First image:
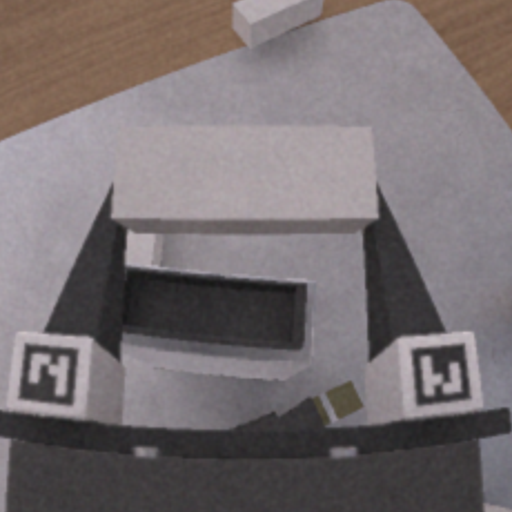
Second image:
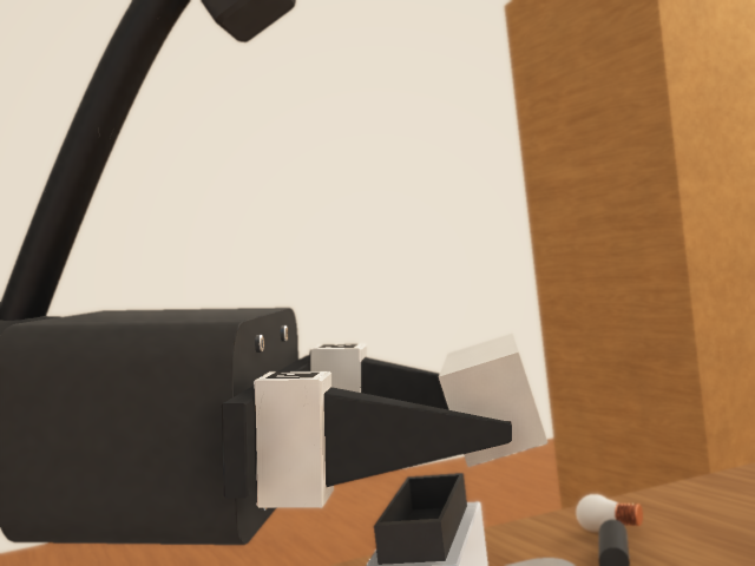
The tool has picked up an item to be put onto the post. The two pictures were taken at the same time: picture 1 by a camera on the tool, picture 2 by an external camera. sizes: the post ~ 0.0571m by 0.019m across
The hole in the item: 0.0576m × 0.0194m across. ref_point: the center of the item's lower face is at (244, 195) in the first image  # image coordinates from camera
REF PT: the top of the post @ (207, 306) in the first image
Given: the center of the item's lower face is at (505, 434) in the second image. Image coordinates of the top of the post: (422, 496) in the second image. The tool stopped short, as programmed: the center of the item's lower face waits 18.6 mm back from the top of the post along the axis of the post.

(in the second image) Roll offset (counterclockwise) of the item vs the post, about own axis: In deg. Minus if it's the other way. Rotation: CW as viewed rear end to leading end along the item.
5

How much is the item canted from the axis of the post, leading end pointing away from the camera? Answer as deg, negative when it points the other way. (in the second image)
-1

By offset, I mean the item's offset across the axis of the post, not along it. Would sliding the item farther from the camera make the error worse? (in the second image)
No

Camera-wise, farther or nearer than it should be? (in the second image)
Nearer

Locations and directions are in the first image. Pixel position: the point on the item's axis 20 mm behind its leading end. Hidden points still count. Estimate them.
(244, 176)

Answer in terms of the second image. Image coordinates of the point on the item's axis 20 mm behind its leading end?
(484, 368)

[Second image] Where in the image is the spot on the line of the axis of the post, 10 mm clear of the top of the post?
(418, 464)

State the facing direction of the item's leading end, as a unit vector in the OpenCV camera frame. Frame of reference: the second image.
[0.31, 0.95, 0.00]

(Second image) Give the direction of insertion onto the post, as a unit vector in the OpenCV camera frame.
[0.12, 0.99, 0.03]

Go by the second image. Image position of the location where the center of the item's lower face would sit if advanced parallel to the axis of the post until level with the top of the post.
(513, 497)

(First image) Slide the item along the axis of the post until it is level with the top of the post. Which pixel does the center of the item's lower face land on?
(244, 219)

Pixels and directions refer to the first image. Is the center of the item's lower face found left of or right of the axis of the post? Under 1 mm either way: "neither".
Right

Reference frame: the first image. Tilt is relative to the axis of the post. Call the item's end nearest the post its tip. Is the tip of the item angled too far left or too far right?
Too far right
